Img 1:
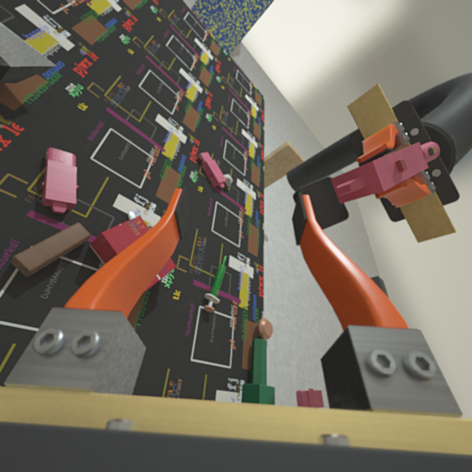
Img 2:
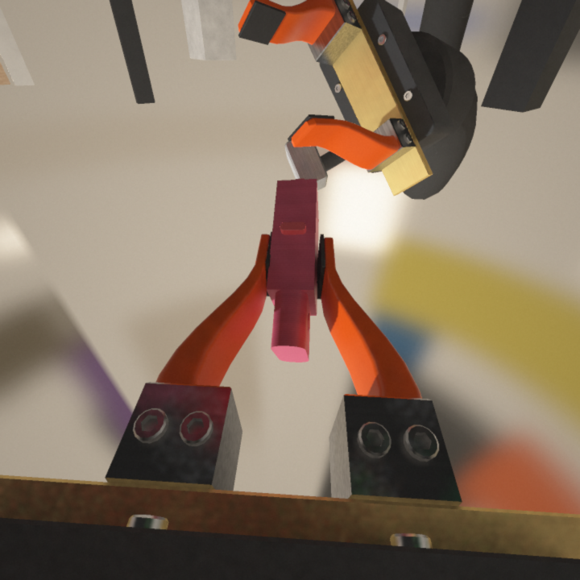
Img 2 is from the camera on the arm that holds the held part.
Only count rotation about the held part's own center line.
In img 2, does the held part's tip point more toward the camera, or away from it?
Away

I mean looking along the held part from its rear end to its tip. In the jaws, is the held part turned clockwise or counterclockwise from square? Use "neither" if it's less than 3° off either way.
Counterclockwise
